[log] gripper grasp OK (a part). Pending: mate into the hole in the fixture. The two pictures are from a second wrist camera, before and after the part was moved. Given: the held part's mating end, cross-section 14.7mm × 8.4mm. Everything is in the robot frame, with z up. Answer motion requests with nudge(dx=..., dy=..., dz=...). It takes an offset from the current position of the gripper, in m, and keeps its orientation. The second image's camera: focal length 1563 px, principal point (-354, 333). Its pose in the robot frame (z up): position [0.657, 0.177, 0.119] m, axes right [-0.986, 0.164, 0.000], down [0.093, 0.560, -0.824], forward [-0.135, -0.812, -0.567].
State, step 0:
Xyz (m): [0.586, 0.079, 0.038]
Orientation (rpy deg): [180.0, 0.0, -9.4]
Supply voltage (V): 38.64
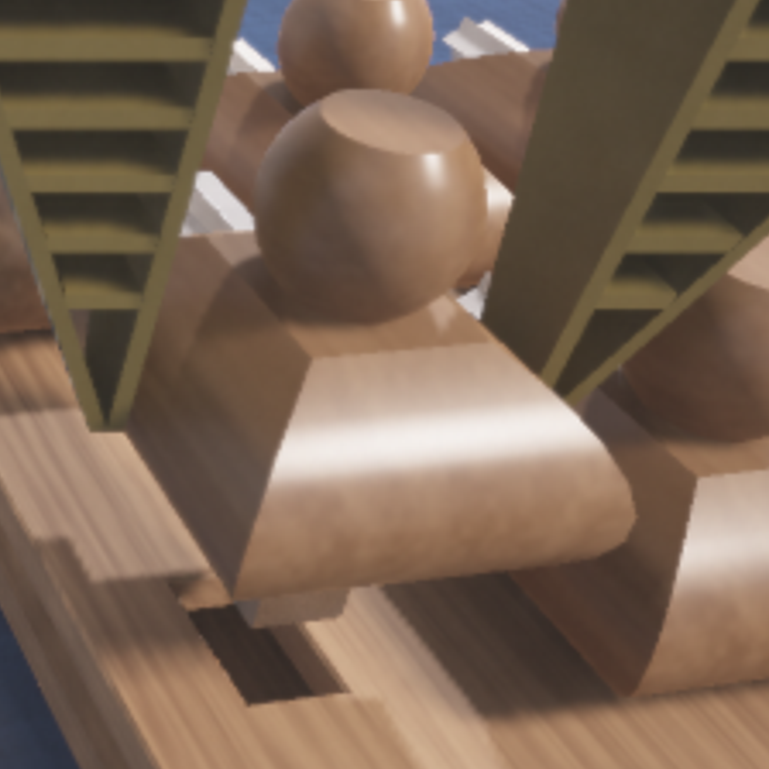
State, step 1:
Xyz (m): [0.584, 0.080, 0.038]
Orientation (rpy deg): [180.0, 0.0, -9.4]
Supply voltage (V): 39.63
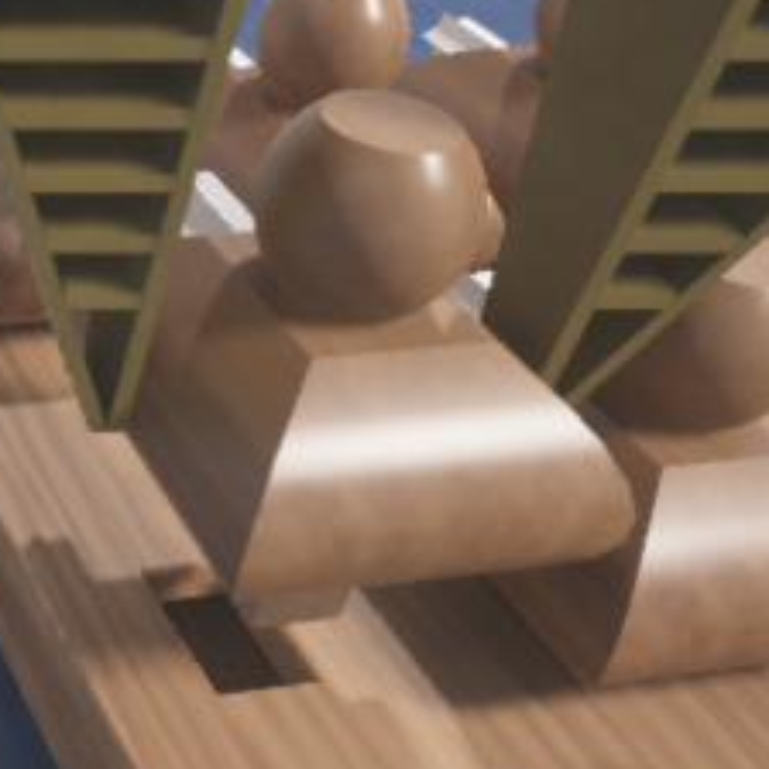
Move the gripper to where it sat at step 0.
nudge(dx=0.002, dy=-0.001, dz=0.000)
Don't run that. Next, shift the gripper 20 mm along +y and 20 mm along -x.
nudge(dx=-0.020, dy=0.020, dz=0.000)
